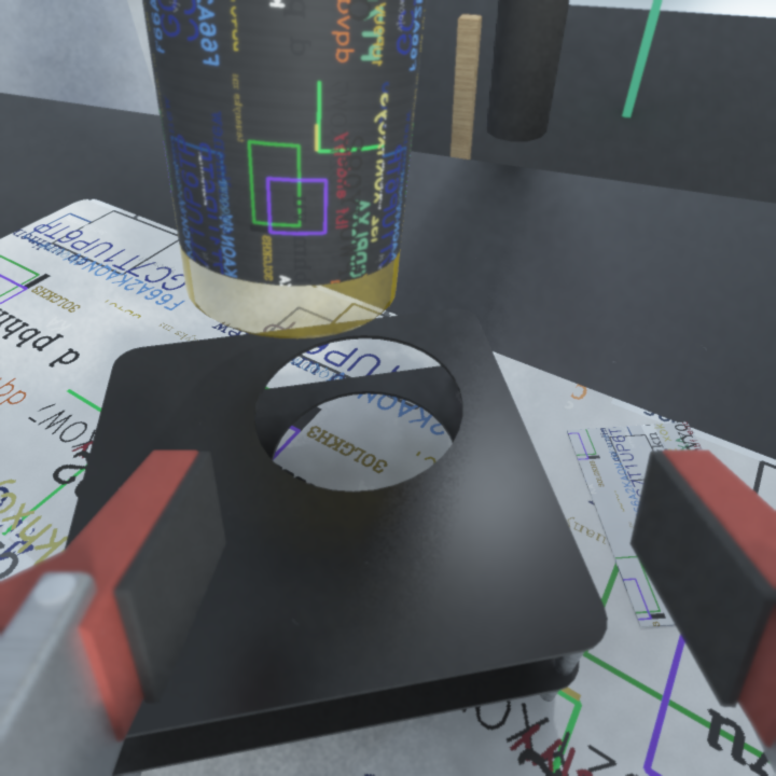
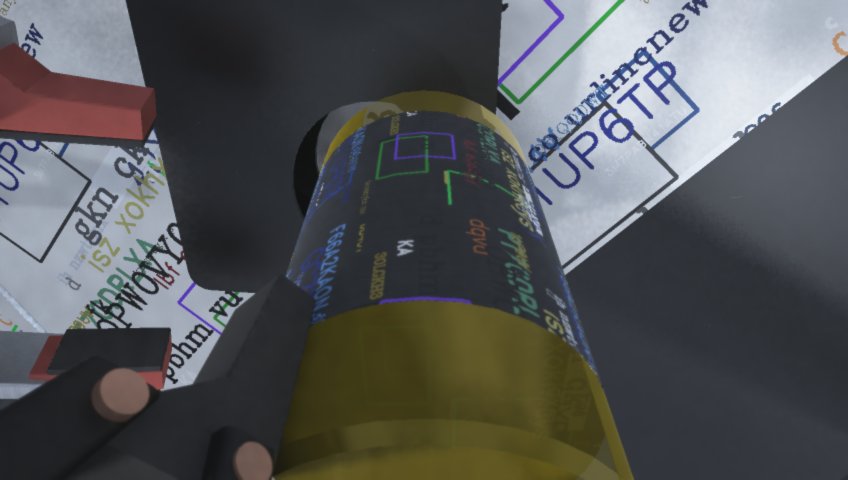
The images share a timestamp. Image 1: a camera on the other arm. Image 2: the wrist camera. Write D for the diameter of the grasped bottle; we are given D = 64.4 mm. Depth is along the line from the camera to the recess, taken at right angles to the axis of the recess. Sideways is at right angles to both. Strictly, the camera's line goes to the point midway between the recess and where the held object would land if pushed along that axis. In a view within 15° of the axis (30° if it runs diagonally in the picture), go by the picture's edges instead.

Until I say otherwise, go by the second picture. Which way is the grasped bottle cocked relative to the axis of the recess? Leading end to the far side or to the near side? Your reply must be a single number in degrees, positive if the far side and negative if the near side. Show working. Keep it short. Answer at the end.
Leading end at (424, 187)
50 mm back along its center line: (425, 289)
If it were straight, that would be at (398, 265)
The difference has a component of 12.6 px to the far side
At about 3.58 px/mm, that's 12.6 / 3.58 = 3.5 mm
Its tail end leans asin(3.5 / 50) = 4° that way, so its leading end points to the near side
Answer: -4

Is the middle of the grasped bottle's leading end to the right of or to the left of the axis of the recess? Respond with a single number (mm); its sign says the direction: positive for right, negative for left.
+14.2

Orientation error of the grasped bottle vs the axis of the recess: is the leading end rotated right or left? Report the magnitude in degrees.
10° left

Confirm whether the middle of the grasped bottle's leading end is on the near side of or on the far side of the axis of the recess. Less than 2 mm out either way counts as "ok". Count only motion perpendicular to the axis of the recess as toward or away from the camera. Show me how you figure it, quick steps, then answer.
The second picture: leading end at (424, 187), recess at (378, 191)
The first picture: leading end at (294, 286), recess at (358, 403)
Let g be the gap along the axis, d the offset away from the second picture's camera, and s the offset to the right in the second picture
s ≈ 14.2 mm
In the second picture it looks -7.9 mm out along the axis: 0.42 g + 0.9 d - 0.07 s = -7.9
In the first picture it looks 38.6 mm out along the axis: 0.68 g - 0.26 d + 0.69 s = 38.6
Solving: g = 33.5 mm, d = -23.3 mm
Answer: Near side
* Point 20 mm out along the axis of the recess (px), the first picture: (354, 359)
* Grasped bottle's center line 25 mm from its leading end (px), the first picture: (292, 208)
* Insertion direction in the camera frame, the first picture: [0.03, 0.69, 0.72]
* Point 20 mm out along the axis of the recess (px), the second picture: (367, 212)
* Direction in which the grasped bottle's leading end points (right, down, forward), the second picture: [0.00, -0.57, 0.82]
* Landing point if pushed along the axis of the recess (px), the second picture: (436, 154)
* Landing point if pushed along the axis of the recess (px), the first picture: (307, 363)
